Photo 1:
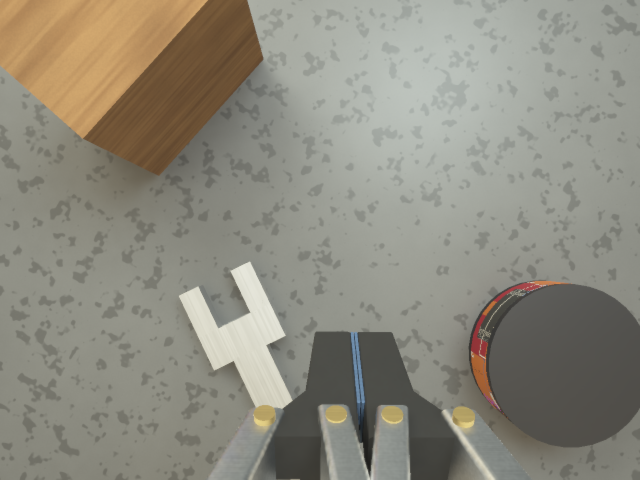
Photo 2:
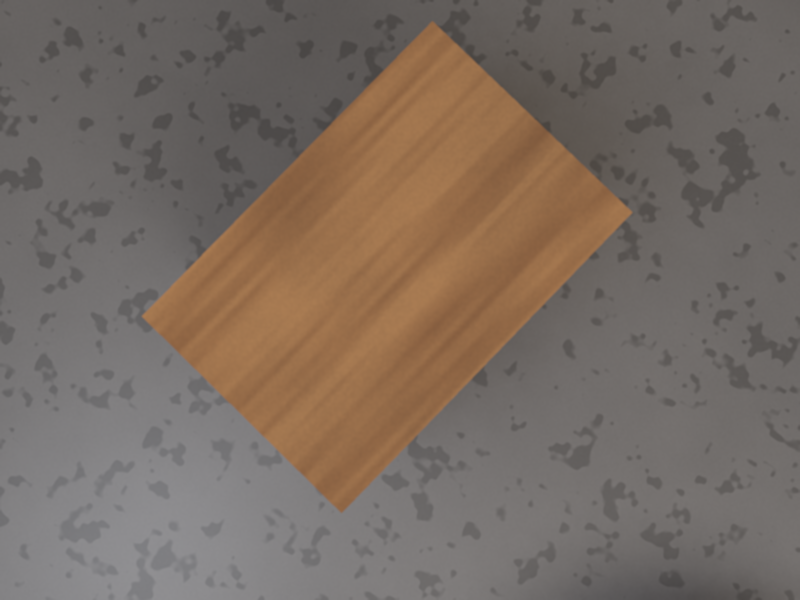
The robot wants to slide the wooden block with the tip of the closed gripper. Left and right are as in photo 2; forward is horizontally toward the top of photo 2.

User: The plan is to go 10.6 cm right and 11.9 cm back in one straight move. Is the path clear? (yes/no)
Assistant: yes
